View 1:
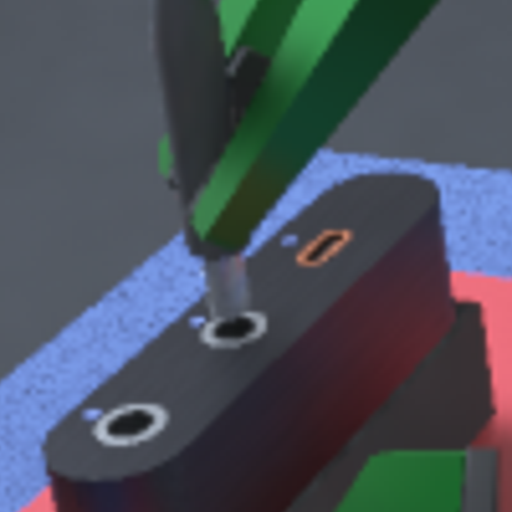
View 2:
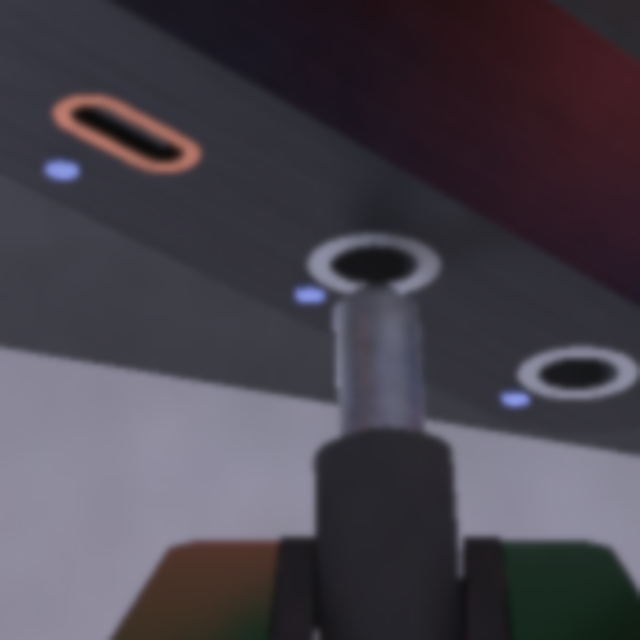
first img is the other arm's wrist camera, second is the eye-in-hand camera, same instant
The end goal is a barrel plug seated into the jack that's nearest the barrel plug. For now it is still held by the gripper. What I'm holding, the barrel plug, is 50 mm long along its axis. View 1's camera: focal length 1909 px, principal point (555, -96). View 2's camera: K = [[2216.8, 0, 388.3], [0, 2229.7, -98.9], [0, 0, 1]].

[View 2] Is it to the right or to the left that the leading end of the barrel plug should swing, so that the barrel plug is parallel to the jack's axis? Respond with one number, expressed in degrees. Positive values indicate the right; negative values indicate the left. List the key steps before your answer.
Leading end at (376, 297)
20 mm back along its center line: (389, 598)
If it were straight, that would be at (374, 598)
The difference has a component of 14.9 px to the right
At about 16.39 px/mm, that's 14.9 / 16.39 = 0.9 mm
Its back end leans asin(0.9 / 20) = 3° that way, so its leading end points to the left
Answer: 3
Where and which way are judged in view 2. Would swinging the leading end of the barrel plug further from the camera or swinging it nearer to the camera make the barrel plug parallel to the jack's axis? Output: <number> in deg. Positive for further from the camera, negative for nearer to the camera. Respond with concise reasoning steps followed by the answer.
If it were straight, the barrel plug would be seen about 64° from end-on
It's seen about 64° from end-on
Its back end leans 64 - 64 = 0°
Answer: 0
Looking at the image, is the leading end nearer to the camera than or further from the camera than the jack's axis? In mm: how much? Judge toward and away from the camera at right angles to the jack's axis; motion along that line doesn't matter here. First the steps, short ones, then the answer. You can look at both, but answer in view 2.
View 2: leading end at (376, 297), jack at (374, 264)
View 1: leading end at (231, 314), jack at (234, 329)
Let g be the gap along the axis, d the offset away from view 2's camera, and s the offset to the right in view 2
s ≈ 0.1 mm
In view 2 it looks 2.1 mm out along the axis: 0.89 g + 0.45 d = 2.1
In view 1 it looks 0.0 mm across the axis (right is positive): -0.99 d + 0.17 s = 0.0
Solving: g = 2.4 mm, d = 0.0 mm
Answer: 0.0 mm
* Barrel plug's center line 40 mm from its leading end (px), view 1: (188, 42)
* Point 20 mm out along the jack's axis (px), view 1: (211, 195)
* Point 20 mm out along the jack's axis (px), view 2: (373, 560)
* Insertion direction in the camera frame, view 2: [0.00, -0.81, 0.59]
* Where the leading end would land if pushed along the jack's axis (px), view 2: (376, 265)
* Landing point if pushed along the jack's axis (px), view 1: (234, 329)
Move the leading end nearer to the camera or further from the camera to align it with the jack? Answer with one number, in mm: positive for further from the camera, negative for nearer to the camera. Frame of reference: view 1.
0.1
